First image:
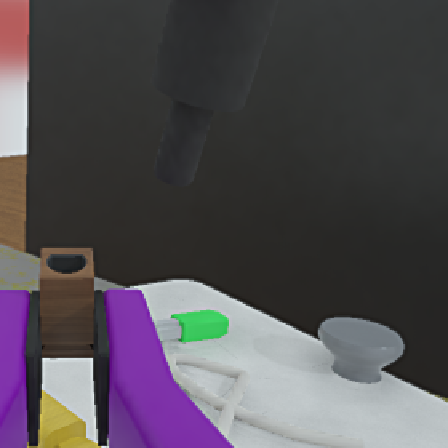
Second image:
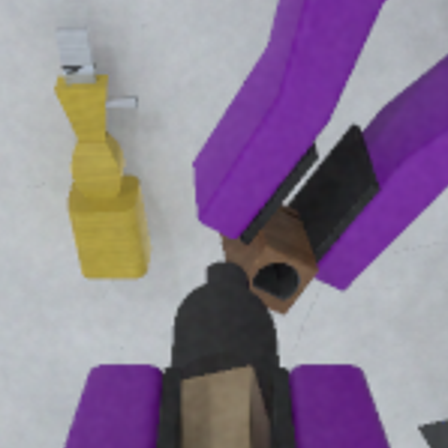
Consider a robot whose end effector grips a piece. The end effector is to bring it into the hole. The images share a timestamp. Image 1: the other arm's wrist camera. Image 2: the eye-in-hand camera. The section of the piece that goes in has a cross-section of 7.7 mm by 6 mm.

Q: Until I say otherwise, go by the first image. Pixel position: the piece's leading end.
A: (172, 176)
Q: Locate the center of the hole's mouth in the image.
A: (66, 261)
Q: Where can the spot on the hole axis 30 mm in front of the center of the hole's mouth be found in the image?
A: (65, 134)
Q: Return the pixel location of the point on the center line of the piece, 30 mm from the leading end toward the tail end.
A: (217, 20)
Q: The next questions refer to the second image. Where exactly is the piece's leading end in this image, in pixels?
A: (224, 281)
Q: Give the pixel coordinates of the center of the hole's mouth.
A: (276, 282)
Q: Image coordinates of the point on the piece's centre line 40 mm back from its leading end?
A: (226, 424)
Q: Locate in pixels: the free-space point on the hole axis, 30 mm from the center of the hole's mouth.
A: (307, 385)
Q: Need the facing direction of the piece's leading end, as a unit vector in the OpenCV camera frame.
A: [0.05, -0.34, 0.94]
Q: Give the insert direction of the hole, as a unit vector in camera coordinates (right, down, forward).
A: [-0.08, -0.45, 0.89]
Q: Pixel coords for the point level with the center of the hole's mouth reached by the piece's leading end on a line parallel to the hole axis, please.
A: (207, 204)
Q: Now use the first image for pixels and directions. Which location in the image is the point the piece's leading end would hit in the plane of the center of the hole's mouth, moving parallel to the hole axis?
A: (164, 283)
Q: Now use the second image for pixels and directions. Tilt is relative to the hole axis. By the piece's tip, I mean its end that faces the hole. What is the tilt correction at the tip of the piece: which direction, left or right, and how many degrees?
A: Left, 5°
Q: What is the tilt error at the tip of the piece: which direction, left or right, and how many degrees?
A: Right, 5°
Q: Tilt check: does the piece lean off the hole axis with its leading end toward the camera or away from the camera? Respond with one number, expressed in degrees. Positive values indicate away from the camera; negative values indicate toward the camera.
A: 9
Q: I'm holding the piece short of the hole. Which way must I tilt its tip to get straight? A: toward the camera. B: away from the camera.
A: A
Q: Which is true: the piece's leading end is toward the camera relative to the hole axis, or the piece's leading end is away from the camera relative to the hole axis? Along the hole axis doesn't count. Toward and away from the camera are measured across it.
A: toward
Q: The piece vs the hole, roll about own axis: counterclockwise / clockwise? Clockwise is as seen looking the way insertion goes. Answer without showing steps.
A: clockwise
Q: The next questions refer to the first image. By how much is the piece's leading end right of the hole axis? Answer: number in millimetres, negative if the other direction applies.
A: 20.9
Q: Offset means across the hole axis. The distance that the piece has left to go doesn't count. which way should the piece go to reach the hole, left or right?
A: left
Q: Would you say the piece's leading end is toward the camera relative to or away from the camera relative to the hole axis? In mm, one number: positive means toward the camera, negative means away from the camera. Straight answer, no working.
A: 6.2
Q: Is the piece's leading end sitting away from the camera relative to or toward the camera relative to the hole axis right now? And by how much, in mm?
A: toward, 6.2 mm
